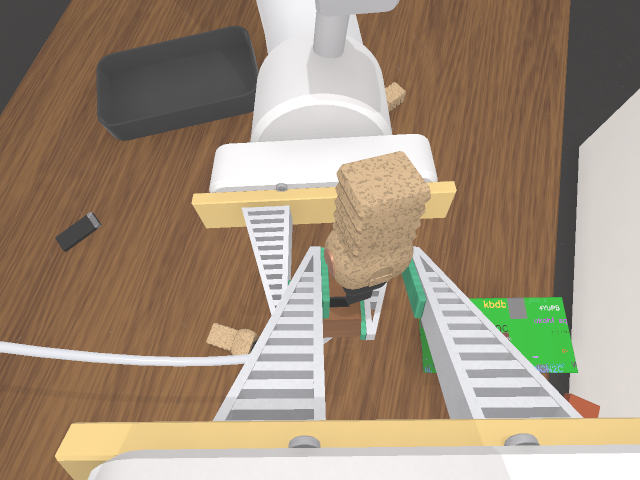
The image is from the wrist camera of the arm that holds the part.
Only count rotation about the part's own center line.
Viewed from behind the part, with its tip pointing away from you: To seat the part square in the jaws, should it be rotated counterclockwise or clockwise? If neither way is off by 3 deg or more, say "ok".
Clockwise
